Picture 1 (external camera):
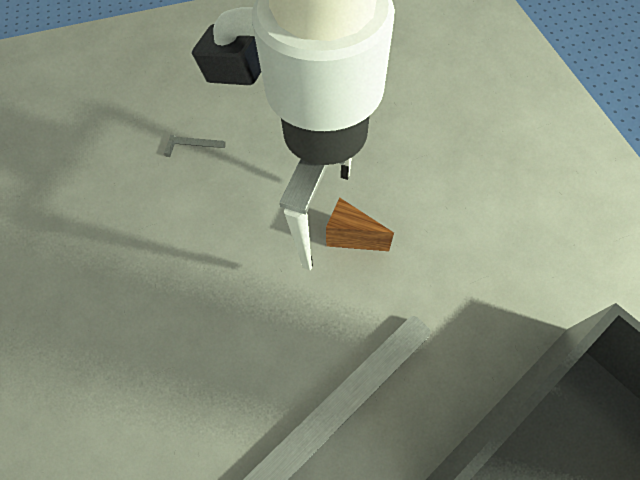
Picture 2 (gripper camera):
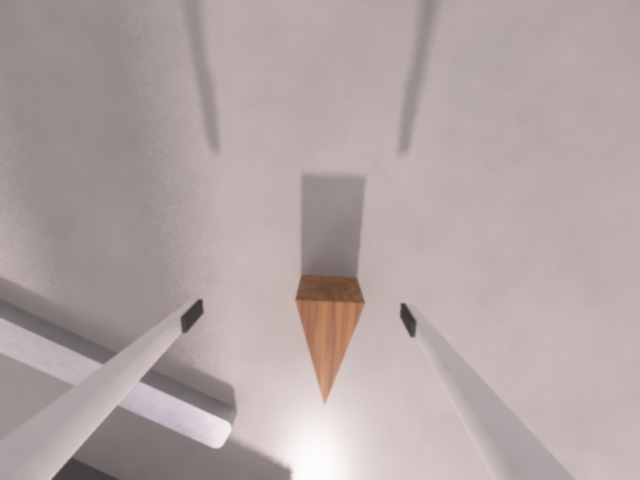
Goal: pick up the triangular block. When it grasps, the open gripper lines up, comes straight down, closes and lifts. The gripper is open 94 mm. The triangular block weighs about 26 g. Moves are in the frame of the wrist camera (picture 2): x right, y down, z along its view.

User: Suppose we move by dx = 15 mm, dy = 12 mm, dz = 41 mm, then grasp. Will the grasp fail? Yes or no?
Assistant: No

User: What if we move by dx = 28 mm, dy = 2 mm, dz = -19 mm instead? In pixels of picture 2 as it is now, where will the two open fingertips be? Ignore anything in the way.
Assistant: [253, 321] and [479, 325]

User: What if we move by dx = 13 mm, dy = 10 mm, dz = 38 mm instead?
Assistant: [248, 309] and [405, 312]

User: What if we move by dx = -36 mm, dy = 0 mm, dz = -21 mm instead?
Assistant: [97, 316] and [326, 321]
